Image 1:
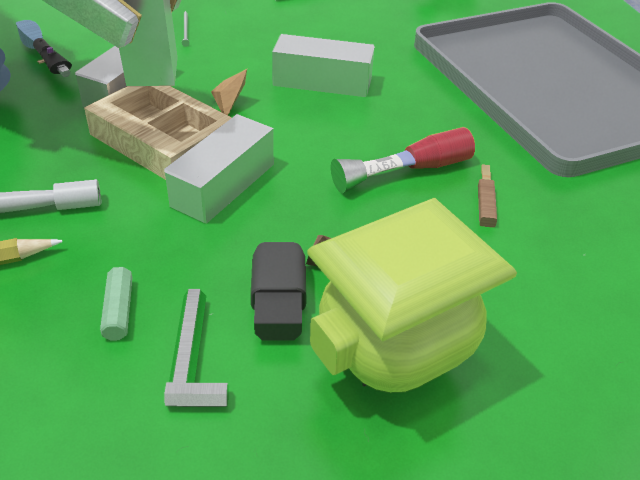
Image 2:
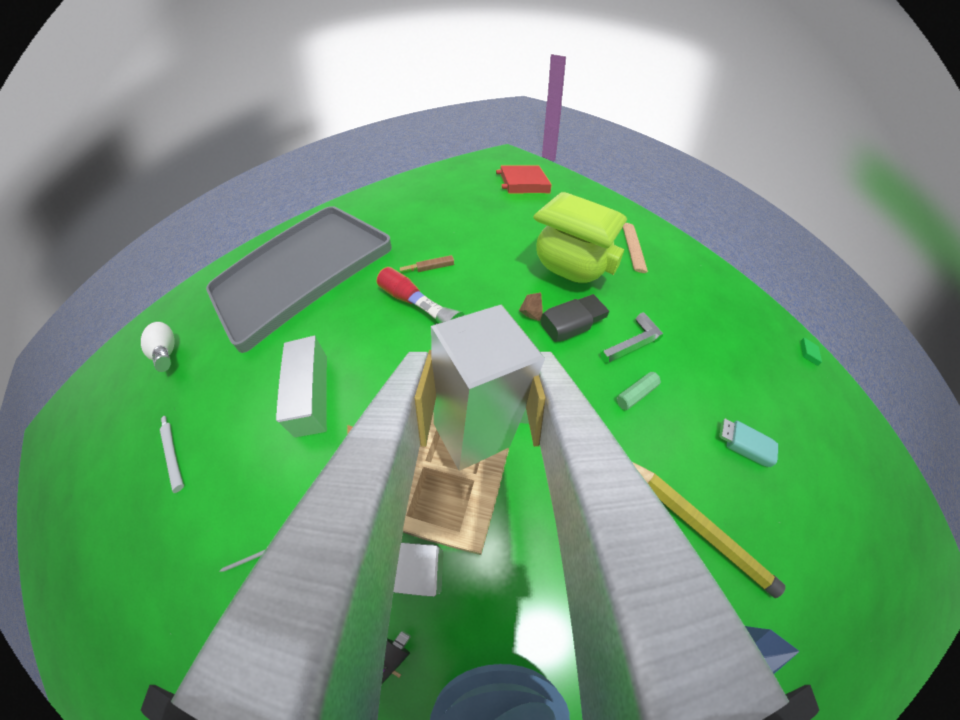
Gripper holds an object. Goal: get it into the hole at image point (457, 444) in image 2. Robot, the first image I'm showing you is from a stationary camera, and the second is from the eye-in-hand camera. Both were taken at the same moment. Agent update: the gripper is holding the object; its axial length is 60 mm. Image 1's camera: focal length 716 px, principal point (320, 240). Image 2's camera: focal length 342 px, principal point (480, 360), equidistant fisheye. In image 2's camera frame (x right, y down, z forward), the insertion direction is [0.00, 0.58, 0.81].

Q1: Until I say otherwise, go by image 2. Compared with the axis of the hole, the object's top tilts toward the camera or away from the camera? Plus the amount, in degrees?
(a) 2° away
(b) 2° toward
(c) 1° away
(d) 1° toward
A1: a
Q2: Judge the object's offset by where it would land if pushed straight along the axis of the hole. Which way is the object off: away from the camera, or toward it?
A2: toward
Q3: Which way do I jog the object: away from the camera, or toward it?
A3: away
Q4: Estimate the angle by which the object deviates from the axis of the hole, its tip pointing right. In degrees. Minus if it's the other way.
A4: -6
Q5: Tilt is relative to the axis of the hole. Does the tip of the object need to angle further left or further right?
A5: Further right
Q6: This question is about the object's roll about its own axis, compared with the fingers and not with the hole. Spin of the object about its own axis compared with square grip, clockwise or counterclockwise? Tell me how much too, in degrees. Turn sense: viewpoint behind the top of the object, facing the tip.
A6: counterclockwise, 29°
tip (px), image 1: (152, 72)
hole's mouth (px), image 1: (182, 121)
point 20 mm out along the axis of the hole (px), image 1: (178, 88)
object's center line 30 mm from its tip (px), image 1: (144, 19)
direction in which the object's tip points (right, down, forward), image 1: [-0.04, 0.65, 0.76]
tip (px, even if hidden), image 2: (471, 436)
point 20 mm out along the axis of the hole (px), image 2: (455, 427)
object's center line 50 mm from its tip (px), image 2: (483, 361)
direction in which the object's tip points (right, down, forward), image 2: [-0.10, 0.62, 0.78]
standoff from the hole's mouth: 3.06 cm
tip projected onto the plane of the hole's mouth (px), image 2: (472, 460)
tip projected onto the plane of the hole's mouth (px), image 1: (160, 124)
